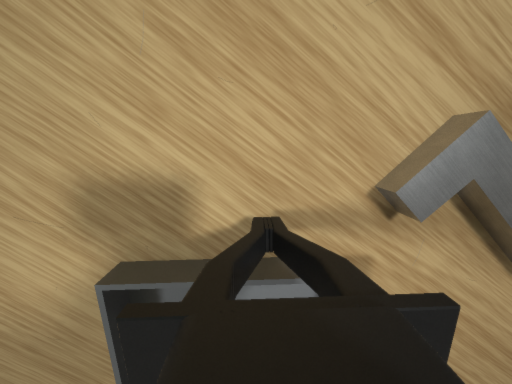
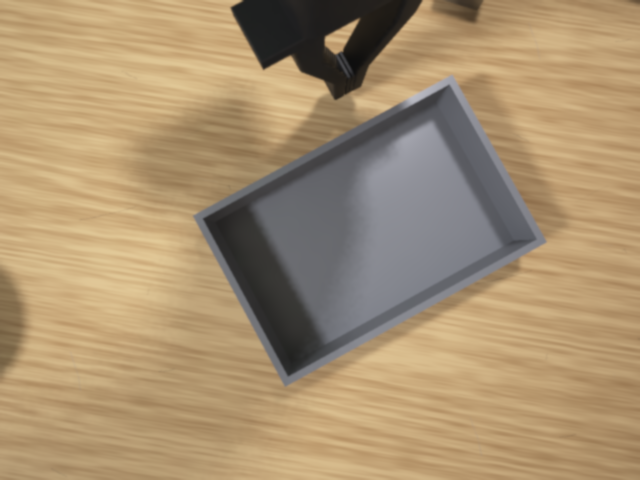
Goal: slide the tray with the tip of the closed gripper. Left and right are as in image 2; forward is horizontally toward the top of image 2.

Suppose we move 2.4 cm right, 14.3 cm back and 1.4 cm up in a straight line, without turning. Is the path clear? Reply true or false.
false
